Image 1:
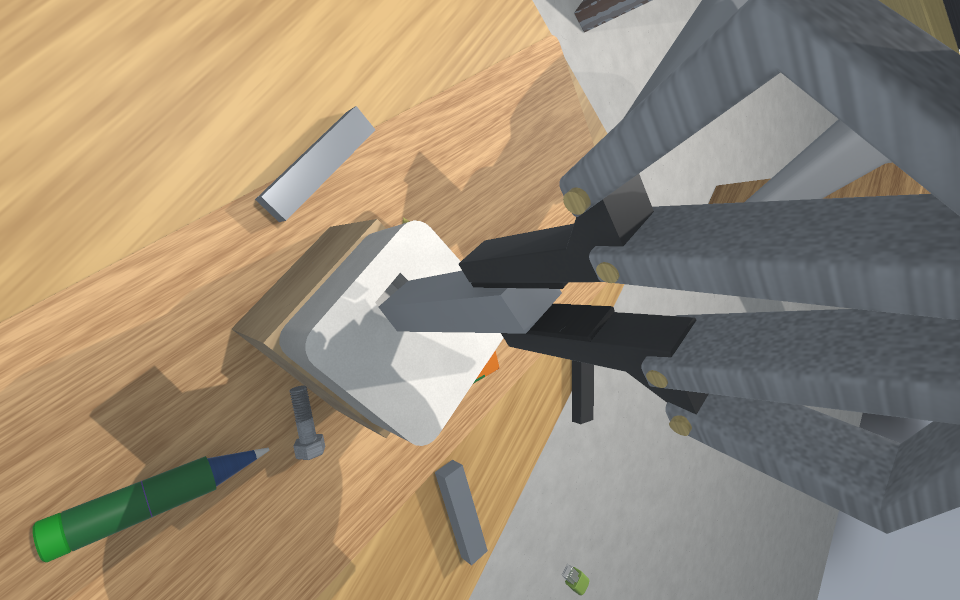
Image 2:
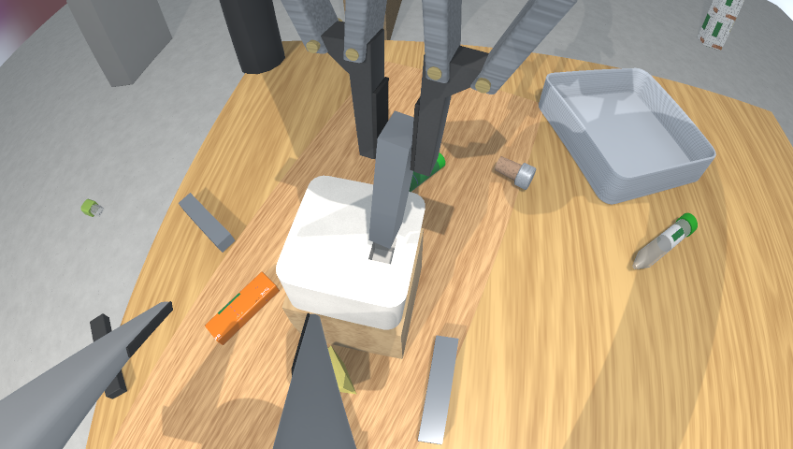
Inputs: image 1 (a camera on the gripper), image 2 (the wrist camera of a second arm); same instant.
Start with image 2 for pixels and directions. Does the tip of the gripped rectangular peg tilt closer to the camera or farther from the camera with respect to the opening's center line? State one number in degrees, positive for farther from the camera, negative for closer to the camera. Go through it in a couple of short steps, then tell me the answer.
Tip at (385, 232)
50 mm back along its center line: (394, 177)
If it were straight, that would be at (389, 174)
The difference has a component of 2.0 px closer to the camera
At about 1.72 px/mm, that's 2.0 / 1.72 = 1.2 mm
Its back end leans asin(1.2 / 50) = 1° that way, so its tip points farther from the camera
Final answer: 1
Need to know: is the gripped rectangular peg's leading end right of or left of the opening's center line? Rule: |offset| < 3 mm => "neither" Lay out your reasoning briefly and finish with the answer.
Tip at (385, 232), opening at (382, 248)
Gap along the axis ≈ 10.9 mm
Pushed straight in, it lands at (384, 241)
Its miss has a component of 1.5 px right
Scale that way ≈ 1.74 px/mm
Offset = 1.5 / 1.74 = 0.9 mm
Final answer: neither
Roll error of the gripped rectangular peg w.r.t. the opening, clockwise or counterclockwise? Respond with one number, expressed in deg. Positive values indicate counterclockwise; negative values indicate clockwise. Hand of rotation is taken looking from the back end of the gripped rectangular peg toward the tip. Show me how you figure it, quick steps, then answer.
Across its tip, its midline runs from (374, 227) to (396, 236)
Matched to the opening, that would run from (374, 229) to (396, 234)
So it's rolled about 10° clockwise
Final answer: -10
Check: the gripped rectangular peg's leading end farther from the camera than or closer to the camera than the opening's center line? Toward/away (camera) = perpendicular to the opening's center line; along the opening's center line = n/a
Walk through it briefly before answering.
Image 2: tip at (385, 232), opening at (382, 248)
Image 1: tip at (402, 305), opening at (398, 297)
Let g be the gap along the axis, d the offset away from image 2's camera, and s the offset to the right in image 2
s ≈ 0.9 mm
In image 2 it looks 9.2 mm out along the axis: 0.48 g + 0.88 d = 9.2
In image 1 it looks 1.8 mm out along the axis: 0.44 g - 0.49 d - 0.75 s = 1.8
Solving: g = 10.7 mm, d = 4.6 mm
Final answer: farther
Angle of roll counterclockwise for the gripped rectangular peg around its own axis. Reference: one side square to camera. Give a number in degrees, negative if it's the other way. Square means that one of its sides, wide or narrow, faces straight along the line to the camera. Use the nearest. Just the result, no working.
-15
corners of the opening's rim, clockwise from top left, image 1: (400, 272), (420, 292), (396, 323), (374, 302)
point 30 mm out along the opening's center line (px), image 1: (433, 296)
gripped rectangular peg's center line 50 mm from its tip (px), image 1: (469, 299)
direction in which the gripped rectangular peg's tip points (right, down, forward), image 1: [-0.56, 0.04, 0.83]
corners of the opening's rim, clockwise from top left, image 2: (375, 233), (397, 238), (390, 264), (368, 259)
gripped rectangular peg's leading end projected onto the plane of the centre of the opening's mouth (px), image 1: (391, 305)
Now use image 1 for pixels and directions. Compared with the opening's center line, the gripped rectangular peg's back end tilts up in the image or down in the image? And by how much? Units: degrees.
up, 2 degrees
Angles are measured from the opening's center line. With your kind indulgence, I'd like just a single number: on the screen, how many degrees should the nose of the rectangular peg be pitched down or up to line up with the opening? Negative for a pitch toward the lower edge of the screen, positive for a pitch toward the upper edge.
+2°
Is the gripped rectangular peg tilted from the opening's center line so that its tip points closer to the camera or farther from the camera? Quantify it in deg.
farther, 1 degree
